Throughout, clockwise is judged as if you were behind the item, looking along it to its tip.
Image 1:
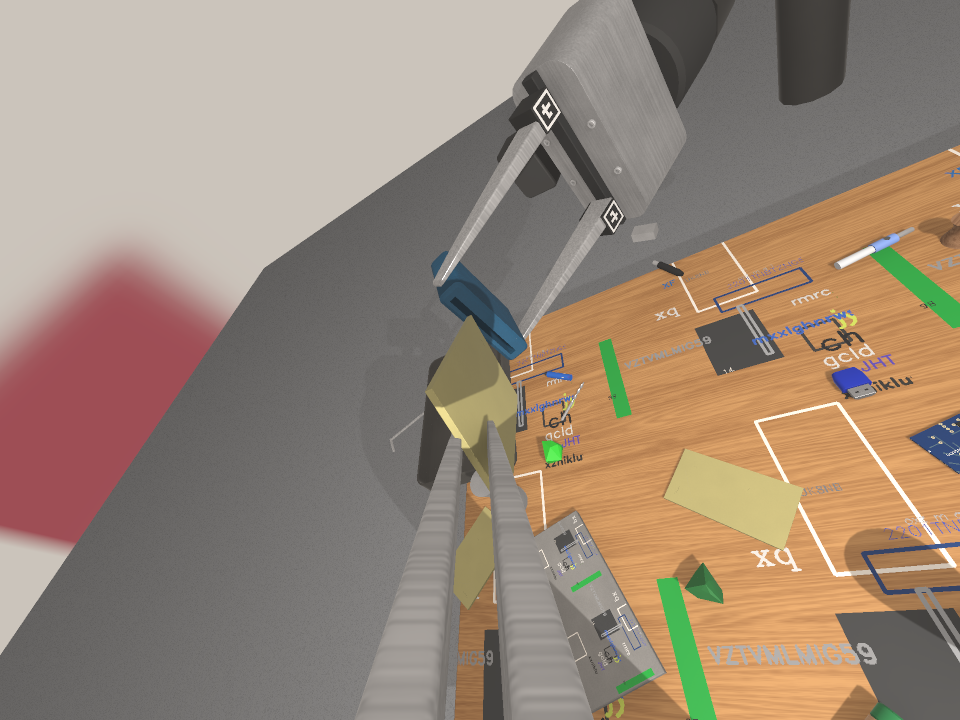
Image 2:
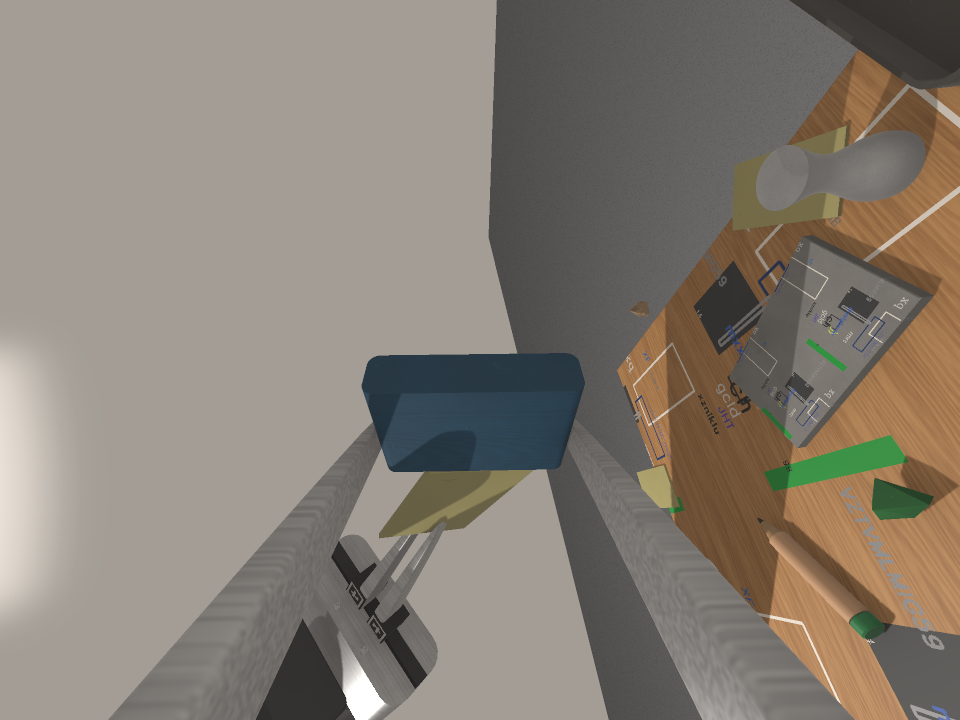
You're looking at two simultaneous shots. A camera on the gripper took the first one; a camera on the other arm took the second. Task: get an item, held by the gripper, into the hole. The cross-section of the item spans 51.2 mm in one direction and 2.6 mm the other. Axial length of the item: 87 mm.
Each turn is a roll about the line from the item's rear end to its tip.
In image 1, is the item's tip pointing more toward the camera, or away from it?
Away
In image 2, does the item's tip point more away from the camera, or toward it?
Toward
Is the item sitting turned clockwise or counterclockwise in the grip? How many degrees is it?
Counterclockwise, 30°
